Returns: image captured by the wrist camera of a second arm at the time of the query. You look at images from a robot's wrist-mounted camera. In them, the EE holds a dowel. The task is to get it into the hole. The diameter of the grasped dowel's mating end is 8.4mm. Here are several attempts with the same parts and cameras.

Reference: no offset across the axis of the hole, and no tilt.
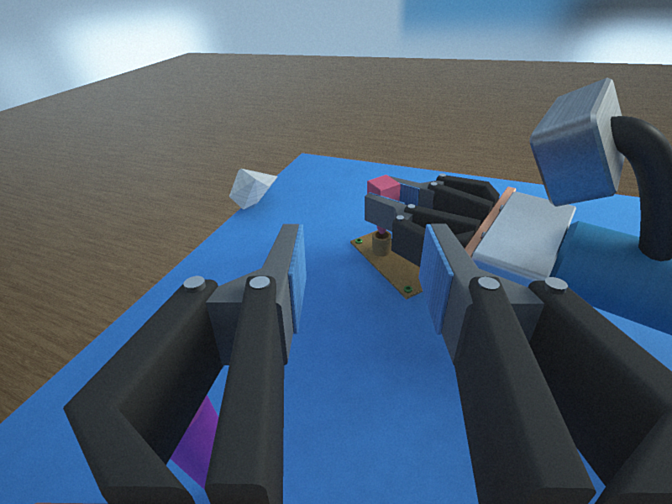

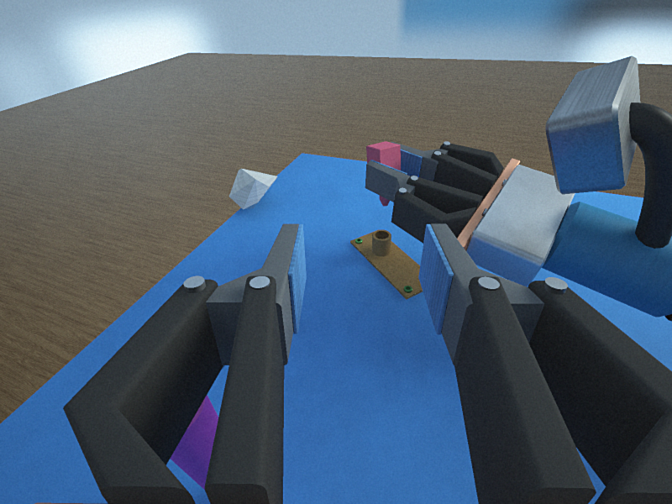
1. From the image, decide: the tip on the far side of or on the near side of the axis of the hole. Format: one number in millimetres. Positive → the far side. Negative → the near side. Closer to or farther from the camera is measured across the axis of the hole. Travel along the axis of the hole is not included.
3.5

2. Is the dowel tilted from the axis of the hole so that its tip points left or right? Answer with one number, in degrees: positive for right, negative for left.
3.9

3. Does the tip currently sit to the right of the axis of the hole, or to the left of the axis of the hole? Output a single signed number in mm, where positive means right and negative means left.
1.9

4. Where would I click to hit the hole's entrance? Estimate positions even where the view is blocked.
(381, 234)

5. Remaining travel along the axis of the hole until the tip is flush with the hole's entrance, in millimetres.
25.7 mm

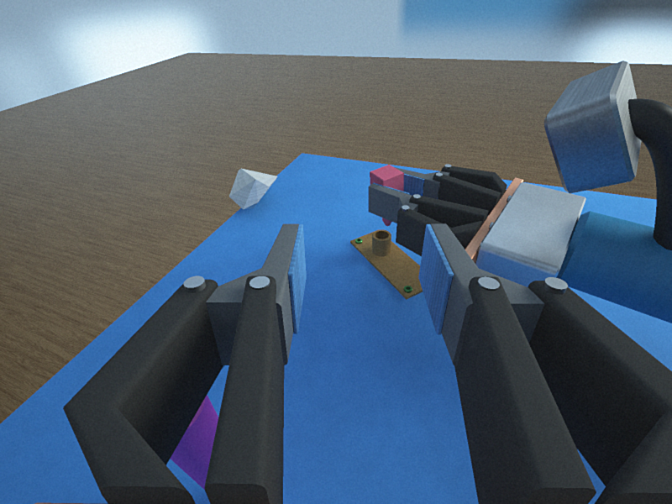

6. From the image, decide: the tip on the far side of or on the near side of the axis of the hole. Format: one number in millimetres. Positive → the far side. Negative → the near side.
-0.8

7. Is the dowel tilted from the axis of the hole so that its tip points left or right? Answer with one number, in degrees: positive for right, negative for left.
3.2

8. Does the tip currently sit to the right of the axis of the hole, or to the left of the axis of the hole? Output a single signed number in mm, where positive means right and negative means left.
4.3

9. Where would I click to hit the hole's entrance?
(381, 234)

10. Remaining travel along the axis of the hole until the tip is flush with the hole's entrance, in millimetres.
10.8 mm

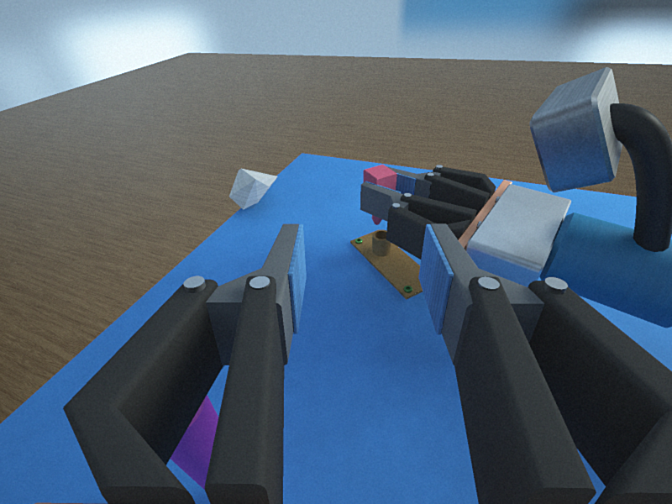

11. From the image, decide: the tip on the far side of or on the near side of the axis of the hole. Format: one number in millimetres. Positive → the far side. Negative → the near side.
2.5

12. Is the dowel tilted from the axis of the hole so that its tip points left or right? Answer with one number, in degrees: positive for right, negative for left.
-2.0

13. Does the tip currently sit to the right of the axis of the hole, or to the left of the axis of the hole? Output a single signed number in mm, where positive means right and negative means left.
-4.2

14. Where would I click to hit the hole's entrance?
(381, 234)

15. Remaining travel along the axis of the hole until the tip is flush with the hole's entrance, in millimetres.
9.4 mm

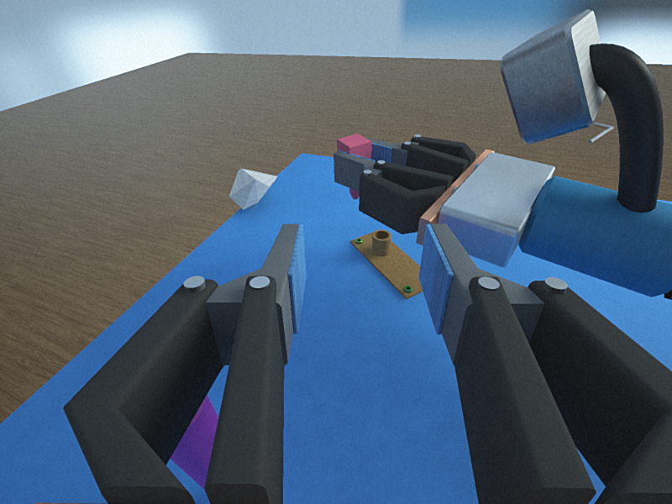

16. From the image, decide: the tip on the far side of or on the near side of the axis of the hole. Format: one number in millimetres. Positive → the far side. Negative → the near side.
2.2

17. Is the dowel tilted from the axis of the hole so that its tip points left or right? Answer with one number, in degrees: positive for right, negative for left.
0.0

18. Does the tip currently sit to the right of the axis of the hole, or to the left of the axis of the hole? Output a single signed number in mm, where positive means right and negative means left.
-20.5

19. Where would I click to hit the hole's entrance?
(381, 234)

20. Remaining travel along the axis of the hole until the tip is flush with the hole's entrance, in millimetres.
33.0 mm

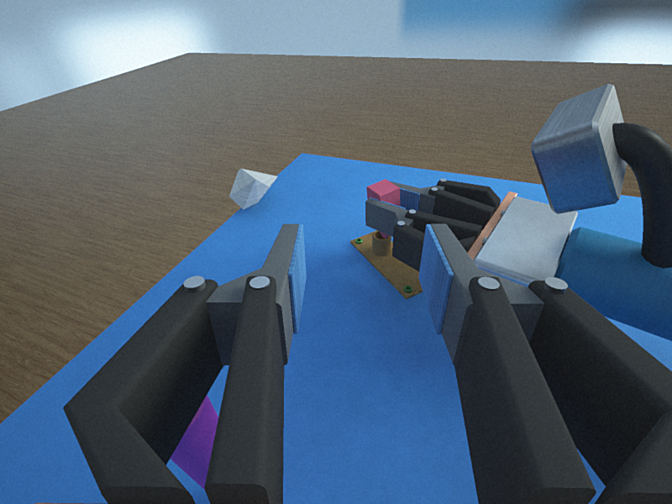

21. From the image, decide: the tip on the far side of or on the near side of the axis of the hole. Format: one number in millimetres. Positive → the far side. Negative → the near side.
-2.4

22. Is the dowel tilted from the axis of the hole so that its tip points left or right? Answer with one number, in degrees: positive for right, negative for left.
4.0

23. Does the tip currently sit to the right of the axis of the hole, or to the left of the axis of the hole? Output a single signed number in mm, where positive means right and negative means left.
2.8

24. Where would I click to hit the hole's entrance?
(381, 234)

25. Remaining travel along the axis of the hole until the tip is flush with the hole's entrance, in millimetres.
0.3 mm

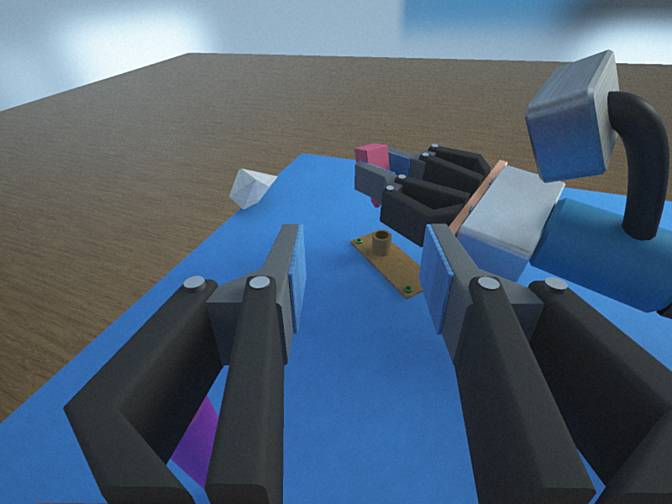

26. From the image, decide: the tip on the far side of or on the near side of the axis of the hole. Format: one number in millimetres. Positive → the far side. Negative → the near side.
2.3

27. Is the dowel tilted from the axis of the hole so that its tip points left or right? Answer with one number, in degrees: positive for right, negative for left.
7.1

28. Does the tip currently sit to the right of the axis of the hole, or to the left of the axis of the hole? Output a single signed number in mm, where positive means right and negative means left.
-4.2

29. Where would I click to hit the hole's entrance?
(381, 234)

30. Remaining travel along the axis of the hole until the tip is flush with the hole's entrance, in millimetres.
25.1 mm
